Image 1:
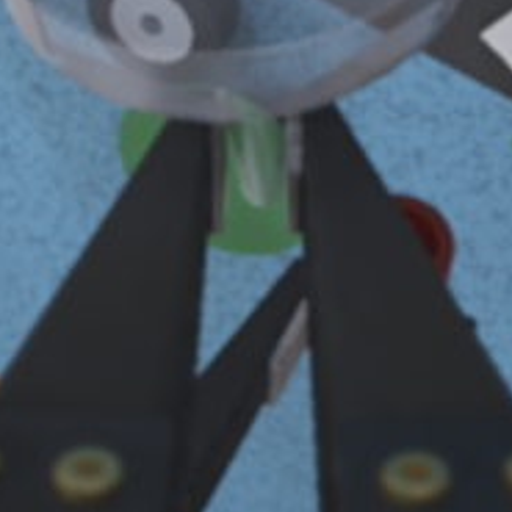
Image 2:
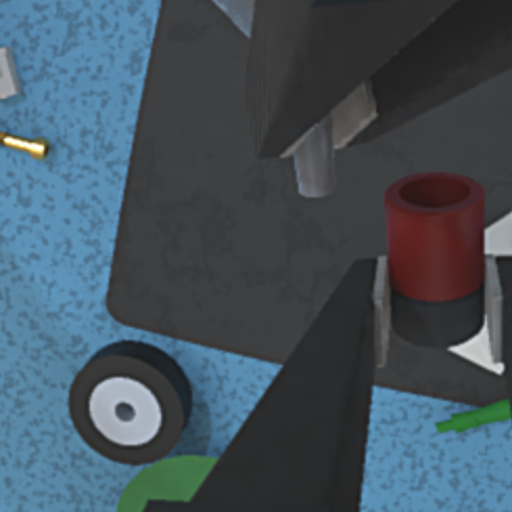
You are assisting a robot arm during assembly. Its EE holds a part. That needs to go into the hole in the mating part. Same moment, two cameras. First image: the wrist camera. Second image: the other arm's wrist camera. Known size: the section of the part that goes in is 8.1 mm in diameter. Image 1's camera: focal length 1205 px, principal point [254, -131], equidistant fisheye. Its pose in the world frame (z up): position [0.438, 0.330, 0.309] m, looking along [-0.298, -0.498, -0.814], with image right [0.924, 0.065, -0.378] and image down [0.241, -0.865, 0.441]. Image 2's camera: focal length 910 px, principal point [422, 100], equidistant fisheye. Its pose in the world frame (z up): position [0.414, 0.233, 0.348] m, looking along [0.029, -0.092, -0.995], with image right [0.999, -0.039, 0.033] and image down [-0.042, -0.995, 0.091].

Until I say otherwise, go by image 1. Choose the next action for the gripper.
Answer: Tilt the part's back end 2° to the right, pivoting on its tip. Shift the part 19.0 mm to the right and 8.4 mm nearer to the camera. Then slide it straight in.
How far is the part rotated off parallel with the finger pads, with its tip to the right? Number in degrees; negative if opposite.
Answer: 4
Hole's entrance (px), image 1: [394, 243]
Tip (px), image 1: [264, 187]
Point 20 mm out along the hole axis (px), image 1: [403, 168]
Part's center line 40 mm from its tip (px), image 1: [245, 12]
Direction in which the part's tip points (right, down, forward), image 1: [0.07, 0.73, 0.68]
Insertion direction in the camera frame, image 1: [0.03, 0.73, 0.68]
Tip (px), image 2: [317, 189]
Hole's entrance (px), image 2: [434, 191]
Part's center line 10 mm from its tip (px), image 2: [311, 137]
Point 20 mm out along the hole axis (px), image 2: [431, 83]
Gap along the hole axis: 0.5 mm
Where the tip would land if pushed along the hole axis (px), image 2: [318, 191]
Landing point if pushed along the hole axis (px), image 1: [264, 189]
